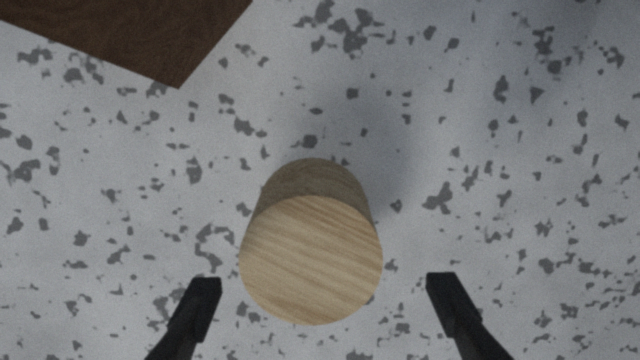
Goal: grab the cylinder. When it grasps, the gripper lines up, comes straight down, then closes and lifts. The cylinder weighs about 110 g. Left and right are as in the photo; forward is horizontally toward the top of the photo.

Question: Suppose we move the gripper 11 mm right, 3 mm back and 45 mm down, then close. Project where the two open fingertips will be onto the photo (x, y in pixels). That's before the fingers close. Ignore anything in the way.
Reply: [264, 241] and [424, 238]

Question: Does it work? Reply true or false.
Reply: false
